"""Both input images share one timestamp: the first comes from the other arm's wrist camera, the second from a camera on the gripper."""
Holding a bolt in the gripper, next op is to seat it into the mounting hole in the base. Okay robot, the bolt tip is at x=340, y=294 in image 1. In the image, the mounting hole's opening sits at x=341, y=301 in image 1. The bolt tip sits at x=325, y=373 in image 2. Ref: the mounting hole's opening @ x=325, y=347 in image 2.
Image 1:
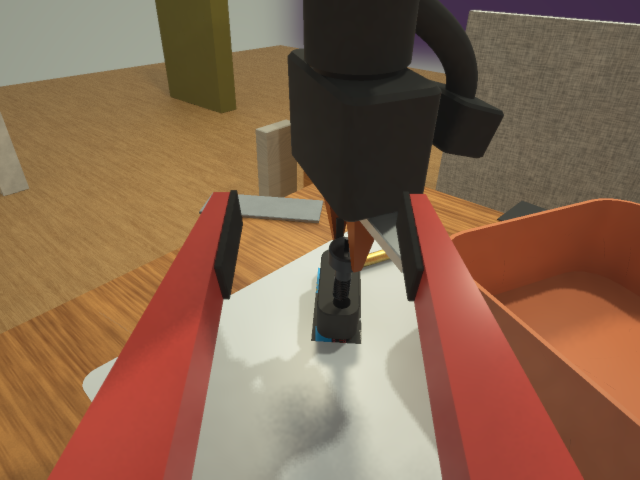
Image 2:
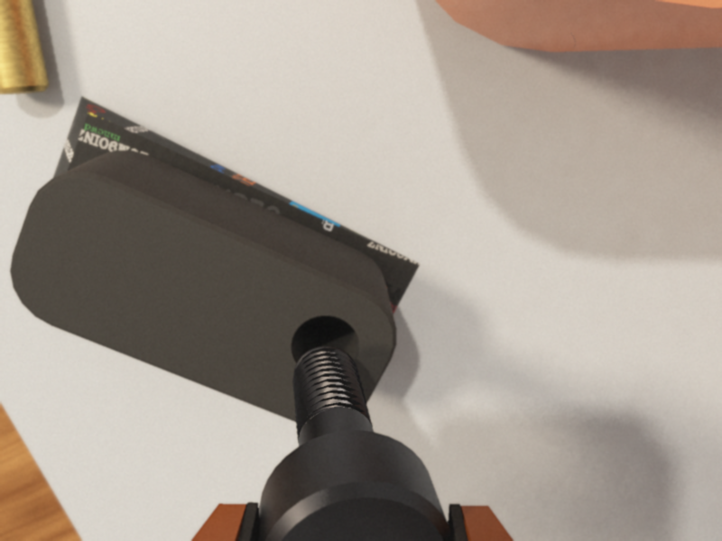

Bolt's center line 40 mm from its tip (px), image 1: x=346, y=248
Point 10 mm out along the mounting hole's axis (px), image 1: x=342, y=290
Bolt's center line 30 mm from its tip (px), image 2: x=347, y=501
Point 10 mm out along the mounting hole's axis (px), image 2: x=325, y=376
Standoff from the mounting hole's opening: 7.1 mm
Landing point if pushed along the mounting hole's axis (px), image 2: x=325, y=353
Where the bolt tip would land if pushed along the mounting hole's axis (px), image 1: x=340, y=302

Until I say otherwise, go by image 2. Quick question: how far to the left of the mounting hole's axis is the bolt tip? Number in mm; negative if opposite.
0.0

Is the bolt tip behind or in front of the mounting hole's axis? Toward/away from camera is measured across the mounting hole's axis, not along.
Behind

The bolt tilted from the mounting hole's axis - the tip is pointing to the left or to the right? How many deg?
Left, 5°
